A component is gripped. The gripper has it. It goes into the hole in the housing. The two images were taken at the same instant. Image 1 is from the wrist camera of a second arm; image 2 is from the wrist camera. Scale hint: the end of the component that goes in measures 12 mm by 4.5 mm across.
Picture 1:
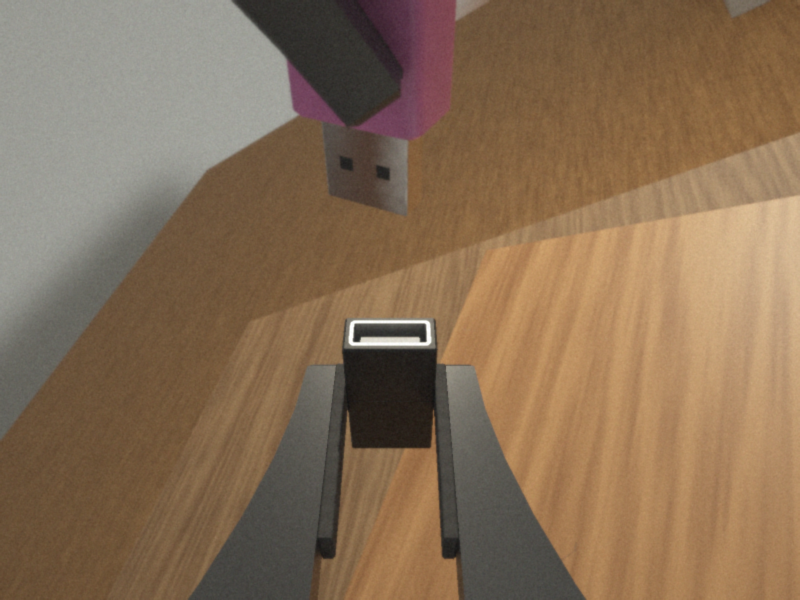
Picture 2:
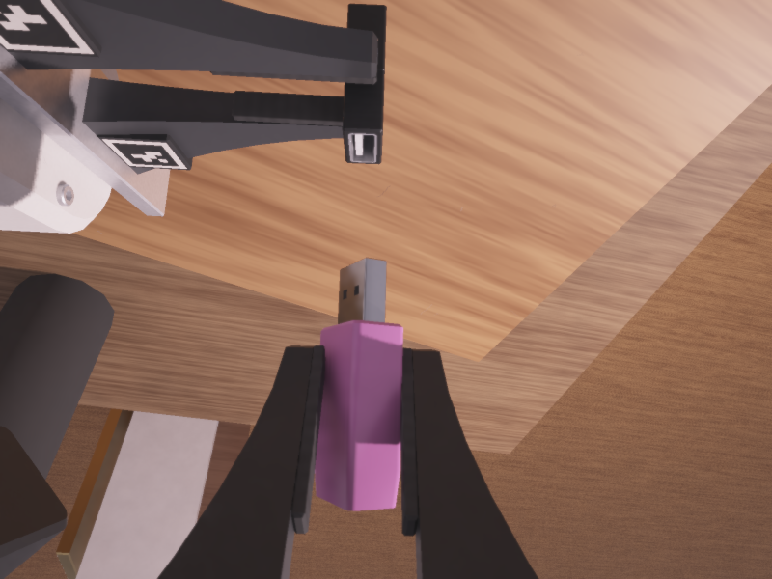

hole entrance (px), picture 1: [390, 332]
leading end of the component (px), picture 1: [374, 198]
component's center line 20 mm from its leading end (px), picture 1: [369, 43]
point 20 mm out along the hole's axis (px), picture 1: [388, 232]
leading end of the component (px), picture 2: [362, 264]
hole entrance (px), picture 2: [363, 148]
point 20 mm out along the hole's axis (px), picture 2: [359, 242]
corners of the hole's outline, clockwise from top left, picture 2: [350, 134], [374, 135], [374, 161], [352, 161]
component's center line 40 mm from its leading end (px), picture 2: [354, 482]
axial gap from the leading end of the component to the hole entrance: 24.9 mm
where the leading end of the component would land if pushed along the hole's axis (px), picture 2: [366, 144]
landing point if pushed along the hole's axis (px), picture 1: [379, 329]
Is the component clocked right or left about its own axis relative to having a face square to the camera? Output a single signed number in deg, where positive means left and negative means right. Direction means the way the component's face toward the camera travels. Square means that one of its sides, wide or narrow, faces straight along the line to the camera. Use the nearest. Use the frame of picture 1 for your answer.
30
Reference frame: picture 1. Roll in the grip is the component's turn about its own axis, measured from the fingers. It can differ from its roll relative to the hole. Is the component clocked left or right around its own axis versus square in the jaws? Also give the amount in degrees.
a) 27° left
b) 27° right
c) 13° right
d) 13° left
a
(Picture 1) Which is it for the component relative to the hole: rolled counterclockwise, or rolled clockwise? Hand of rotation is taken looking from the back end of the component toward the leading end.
clockwise
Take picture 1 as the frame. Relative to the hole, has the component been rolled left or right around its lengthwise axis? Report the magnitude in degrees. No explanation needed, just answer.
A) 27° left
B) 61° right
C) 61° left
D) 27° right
A
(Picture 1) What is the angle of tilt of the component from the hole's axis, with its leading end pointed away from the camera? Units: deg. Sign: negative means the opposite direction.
0
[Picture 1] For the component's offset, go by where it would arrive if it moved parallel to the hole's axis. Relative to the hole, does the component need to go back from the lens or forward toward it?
Forward toward the lens, 0.9 mm.
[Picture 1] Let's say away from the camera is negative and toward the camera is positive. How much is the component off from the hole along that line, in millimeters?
-0.9 mm
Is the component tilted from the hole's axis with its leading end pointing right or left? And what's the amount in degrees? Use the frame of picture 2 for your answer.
0°
